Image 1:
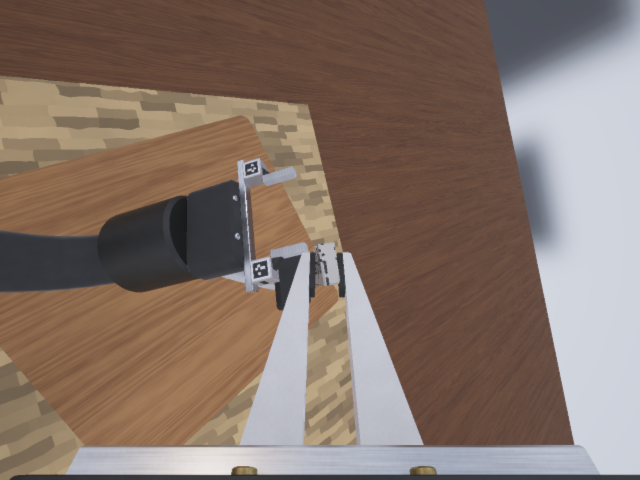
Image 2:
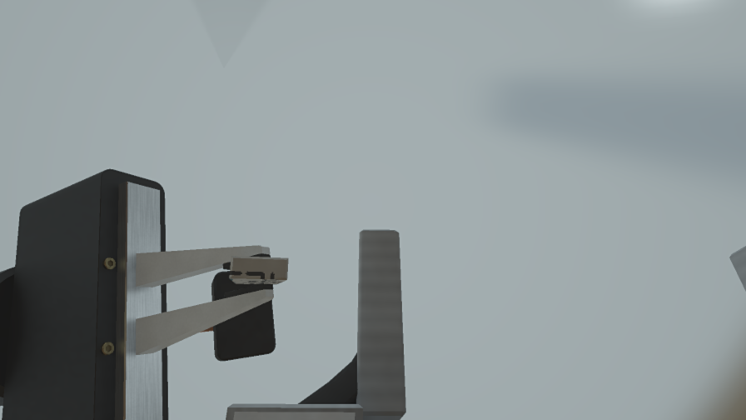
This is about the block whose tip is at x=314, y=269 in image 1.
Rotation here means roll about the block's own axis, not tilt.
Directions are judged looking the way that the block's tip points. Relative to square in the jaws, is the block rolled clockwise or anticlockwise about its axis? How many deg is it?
8° anticlockwise
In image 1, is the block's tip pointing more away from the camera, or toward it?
away
